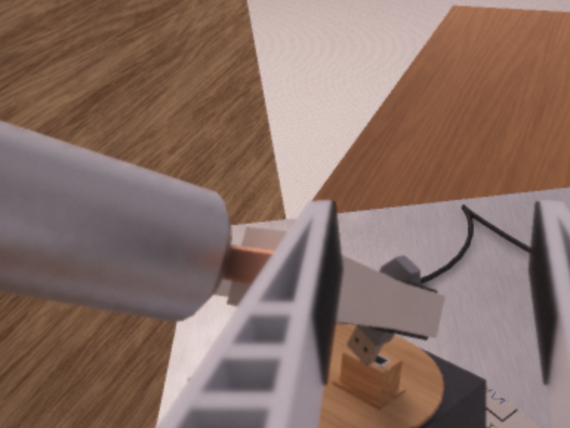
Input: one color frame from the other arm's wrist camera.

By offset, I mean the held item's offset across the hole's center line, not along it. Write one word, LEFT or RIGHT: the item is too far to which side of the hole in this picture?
LEFT

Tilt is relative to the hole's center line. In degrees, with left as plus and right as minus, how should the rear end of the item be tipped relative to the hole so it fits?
+17.7°

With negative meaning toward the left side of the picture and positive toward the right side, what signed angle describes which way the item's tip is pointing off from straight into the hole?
-17.7°

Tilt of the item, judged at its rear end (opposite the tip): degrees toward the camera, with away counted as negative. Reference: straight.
8.1°

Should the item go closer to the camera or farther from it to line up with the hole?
Farther

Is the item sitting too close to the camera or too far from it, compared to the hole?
Too close

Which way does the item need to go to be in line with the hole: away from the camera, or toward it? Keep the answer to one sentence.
It needs to go away from the camera.
